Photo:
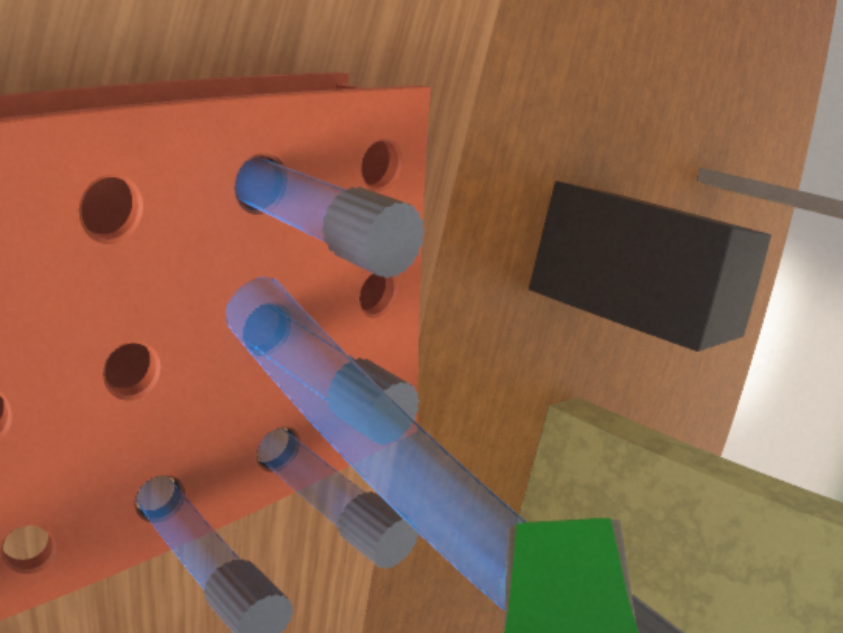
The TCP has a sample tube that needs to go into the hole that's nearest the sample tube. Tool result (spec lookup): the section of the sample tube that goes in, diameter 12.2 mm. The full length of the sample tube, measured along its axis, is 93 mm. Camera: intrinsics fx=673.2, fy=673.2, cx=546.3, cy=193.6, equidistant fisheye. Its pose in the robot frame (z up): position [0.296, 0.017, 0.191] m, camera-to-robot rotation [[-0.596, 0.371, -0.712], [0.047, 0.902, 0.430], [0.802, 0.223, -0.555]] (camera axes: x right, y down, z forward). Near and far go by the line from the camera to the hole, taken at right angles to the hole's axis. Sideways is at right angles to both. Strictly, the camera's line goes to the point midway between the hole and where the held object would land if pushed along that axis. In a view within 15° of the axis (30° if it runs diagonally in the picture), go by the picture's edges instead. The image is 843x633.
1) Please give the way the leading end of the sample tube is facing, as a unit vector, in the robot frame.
[-0.02, -0.36, -0.93]
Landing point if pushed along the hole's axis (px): (157, 233)
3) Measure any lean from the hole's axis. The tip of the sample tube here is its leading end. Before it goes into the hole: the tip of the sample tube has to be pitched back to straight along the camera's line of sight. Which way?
Away from the lens
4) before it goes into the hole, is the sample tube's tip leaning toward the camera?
yes
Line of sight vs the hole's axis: 23°
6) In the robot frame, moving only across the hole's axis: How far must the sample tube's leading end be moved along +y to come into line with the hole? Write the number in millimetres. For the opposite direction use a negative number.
-9.9
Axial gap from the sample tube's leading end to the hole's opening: 45.5 mm
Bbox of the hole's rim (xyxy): [82, 178, 139, 240]
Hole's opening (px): (111, 209)
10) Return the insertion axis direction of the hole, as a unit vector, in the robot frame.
[0.00, 0.00, -1.00]
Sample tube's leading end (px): (251, 301)
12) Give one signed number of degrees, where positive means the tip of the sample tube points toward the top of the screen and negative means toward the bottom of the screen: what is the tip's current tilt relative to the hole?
12
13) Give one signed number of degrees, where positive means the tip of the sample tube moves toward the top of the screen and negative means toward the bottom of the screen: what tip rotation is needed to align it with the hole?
-12
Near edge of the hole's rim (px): (89, 191)
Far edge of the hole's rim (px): (133, 226)
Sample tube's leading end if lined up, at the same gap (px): (193, 275)
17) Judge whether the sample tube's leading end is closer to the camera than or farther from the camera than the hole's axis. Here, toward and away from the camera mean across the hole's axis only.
Farther
